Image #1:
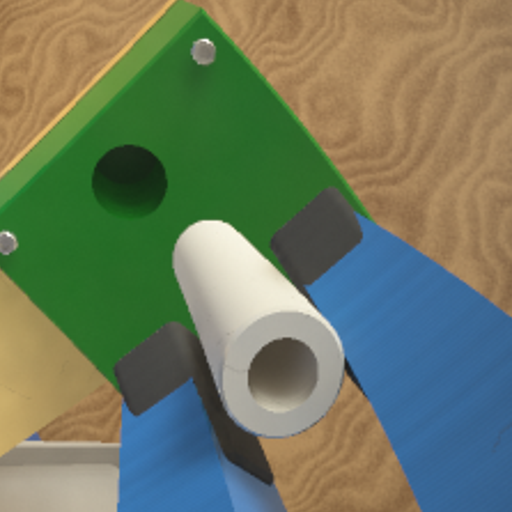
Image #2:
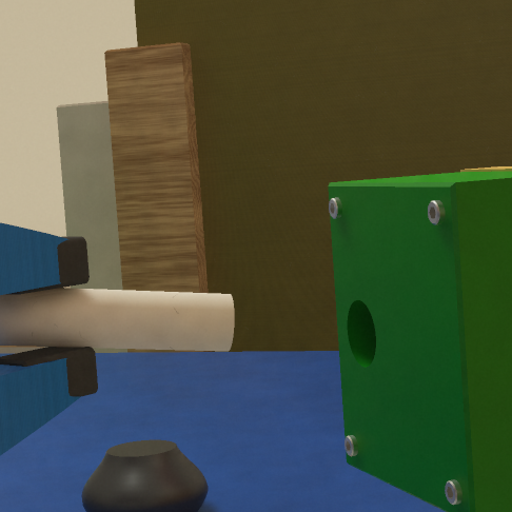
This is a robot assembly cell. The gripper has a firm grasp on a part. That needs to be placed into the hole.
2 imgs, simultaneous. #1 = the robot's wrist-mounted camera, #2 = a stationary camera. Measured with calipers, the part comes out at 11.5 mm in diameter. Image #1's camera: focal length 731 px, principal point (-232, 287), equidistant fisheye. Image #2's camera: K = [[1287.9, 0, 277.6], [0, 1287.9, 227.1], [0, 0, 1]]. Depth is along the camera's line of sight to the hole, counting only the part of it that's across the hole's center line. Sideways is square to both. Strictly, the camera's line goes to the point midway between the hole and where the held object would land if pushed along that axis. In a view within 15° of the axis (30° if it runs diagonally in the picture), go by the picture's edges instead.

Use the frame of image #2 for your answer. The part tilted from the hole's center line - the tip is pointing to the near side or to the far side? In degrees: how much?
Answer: 7° to the near side
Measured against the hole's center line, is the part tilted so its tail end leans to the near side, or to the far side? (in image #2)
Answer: far side
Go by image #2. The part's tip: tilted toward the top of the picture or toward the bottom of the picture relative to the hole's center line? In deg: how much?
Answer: 9° down
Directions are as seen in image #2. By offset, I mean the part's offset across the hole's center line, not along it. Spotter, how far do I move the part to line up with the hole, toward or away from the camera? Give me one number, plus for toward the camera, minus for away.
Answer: -9.8 mm
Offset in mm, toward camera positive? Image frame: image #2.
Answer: 9.8 mm
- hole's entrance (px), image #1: (129, 182)
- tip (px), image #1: (210, 259)
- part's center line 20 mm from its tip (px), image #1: (231, 291)
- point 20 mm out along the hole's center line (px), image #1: (133, 217)
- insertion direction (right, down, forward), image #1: [0.41, -0.41, 0.81]
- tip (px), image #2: (228, 322)
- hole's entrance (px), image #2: (361, 333)
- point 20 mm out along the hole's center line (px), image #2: (274, 344)
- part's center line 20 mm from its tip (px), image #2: (128, 319)
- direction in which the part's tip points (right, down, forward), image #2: [0.97, 0.05, 0.23]
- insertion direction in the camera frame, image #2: [0.93, -0.09, 0.36]
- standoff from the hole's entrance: 32.8 mm
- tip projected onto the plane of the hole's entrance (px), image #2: (377, 304)
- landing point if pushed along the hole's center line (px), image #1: (187, 192)
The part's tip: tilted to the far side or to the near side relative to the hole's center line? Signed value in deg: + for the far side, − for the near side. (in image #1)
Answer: +11
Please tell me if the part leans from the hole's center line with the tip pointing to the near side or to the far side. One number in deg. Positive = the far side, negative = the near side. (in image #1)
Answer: +11
